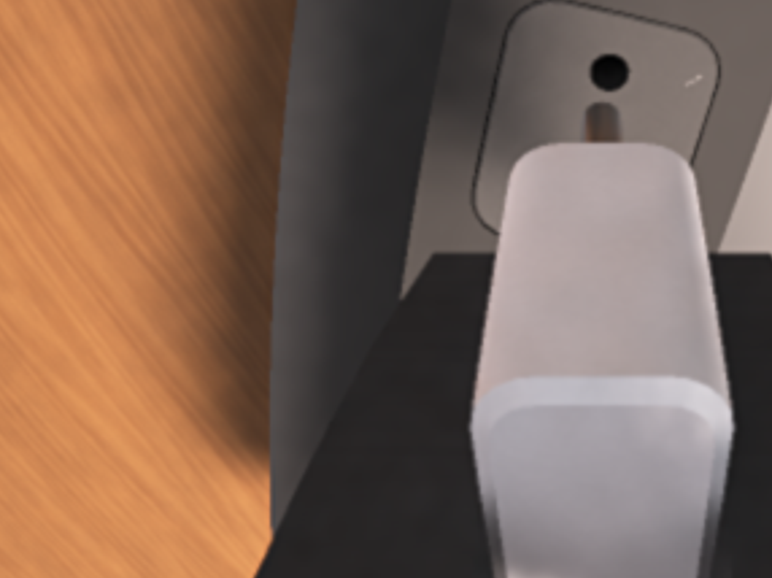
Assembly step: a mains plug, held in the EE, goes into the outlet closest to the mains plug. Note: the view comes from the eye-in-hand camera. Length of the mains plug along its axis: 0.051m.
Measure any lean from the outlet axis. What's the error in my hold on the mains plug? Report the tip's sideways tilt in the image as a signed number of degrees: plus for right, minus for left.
2°
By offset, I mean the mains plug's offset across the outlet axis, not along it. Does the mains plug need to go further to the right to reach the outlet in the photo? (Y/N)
N
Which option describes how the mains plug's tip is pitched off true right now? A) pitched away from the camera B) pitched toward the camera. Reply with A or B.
B
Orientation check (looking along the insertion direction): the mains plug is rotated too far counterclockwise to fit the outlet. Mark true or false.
True
